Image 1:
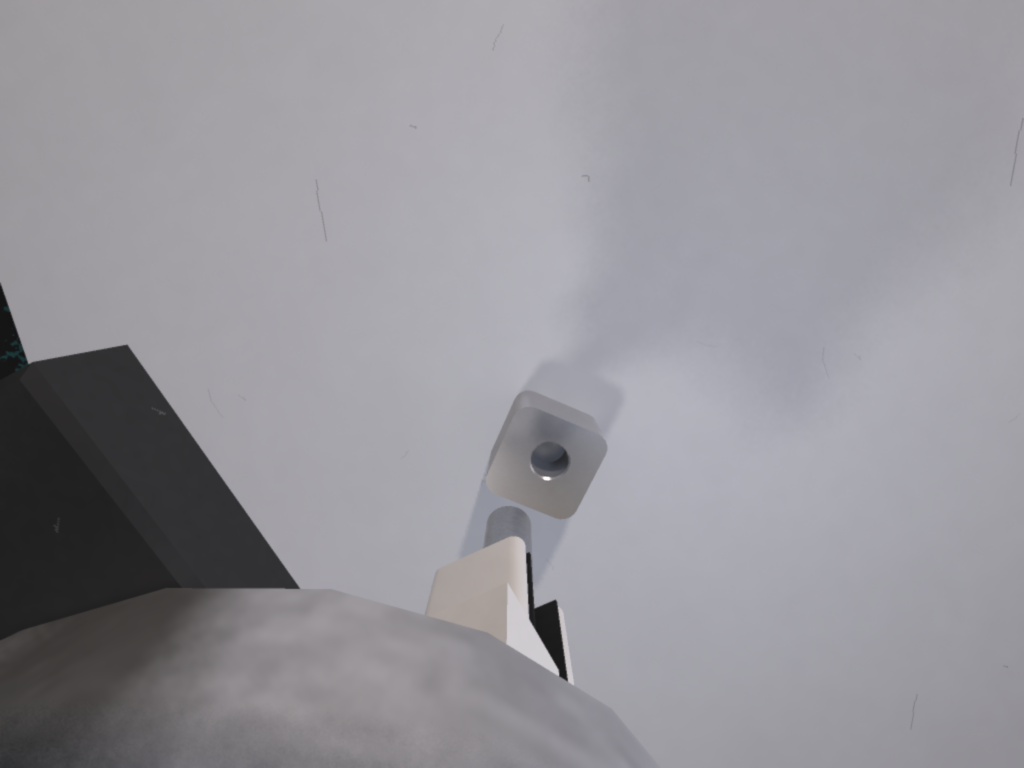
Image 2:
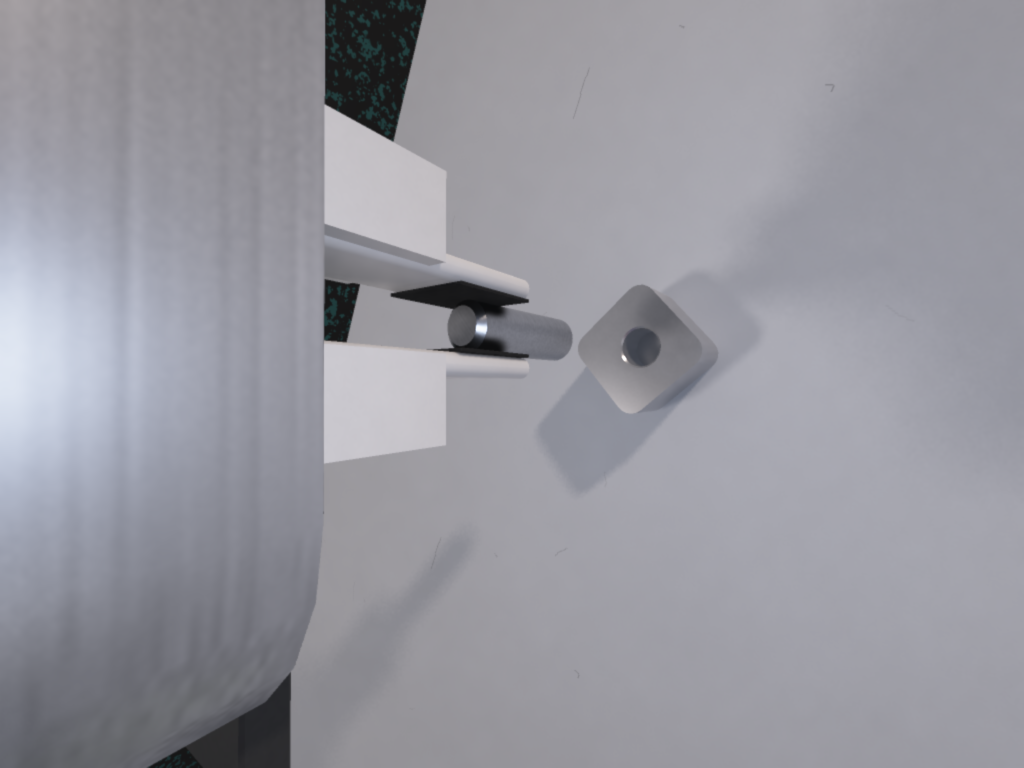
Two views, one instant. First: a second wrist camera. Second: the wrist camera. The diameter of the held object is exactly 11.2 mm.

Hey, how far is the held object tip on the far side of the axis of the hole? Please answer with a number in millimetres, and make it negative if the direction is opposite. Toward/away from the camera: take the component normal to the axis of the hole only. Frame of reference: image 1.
4.6

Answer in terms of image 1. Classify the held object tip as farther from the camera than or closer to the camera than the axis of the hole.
farther

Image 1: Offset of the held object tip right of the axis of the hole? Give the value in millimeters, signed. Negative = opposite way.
-11.9

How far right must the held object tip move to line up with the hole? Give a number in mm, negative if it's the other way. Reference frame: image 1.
11.9

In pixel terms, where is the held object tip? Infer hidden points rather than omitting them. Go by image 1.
[509, 523]

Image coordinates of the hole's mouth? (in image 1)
[549, 460]

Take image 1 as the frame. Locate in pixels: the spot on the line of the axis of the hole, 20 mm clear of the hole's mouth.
[554, 492]

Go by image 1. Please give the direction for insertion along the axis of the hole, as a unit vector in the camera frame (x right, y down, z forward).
[0.02, -0.25, 0.97]

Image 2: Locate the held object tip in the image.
[557, 340]

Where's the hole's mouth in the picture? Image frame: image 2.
[640, 347]

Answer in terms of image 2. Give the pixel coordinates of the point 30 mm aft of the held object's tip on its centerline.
[485, 329]

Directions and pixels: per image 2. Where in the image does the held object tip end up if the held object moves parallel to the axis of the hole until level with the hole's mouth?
[601, 347]

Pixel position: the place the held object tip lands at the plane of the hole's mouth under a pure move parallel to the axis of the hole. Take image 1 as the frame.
[511, 475]
